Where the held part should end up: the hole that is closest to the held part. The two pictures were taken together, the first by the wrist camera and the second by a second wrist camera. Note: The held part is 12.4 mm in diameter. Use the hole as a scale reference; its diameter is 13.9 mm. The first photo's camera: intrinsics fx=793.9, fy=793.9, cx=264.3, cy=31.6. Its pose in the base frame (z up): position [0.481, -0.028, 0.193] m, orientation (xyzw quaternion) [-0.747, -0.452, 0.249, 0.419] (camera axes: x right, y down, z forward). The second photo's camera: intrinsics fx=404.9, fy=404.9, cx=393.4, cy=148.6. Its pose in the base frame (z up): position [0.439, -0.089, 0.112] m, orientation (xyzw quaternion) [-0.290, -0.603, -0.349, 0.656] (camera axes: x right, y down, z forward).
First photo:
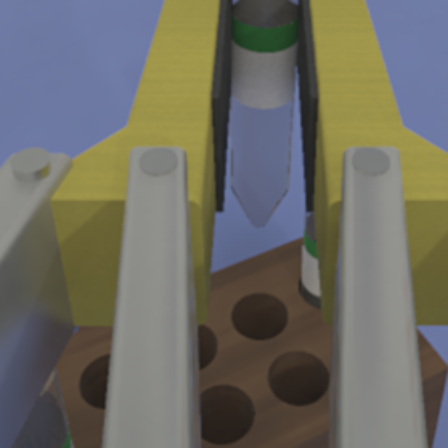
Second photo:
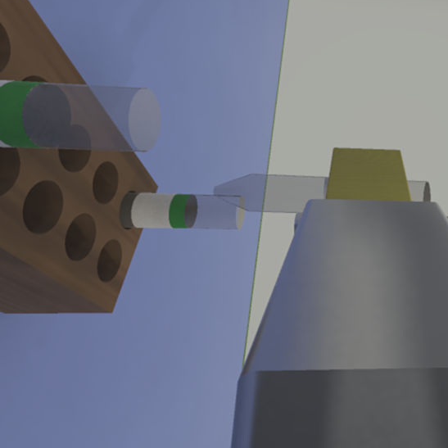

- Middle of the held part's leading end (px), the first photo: (258, 222)
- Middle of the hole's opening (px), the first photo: (259, 315)
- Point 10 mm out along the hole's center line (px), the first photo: (259, 287)
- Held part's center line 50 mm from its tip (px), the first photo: (265, 22)
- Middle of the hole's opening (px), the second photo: (106, 182)
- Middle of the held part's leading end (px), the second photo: (214, 191)
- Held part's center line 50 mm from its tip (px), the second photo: (369, 197)
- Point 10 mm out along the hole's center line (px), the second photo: (138, 183)
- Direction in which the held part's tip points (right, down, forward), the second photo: [-0.99, -0.05, -0.12]
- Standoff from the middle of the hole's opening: 35 mm
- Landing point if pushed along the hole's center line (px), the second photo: (99, 187)
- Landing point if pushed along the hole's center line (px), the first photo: (258, 329)
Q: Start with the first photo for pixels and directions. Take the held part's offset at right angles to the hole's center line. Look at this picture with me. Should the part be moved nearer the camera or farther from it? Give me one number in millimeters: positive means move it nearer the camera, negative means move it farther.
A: -4 mm
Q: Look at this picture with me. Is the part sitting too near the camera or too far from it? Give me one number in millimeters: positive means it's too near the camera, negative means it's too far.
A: +4 mm
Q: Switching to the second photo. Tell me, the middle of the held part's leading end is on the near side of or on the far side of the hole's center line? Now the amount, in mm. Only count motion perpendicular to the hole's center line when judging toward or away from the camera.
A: Near side, 3 mm
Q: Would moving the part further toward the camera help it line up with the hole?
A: No
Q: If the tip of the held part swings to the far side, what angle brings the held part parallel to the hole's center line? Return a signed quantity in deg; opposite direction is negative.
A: 1.2
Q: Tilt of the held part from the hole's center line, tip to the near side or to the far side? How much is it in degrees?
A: Near side, 1.2°
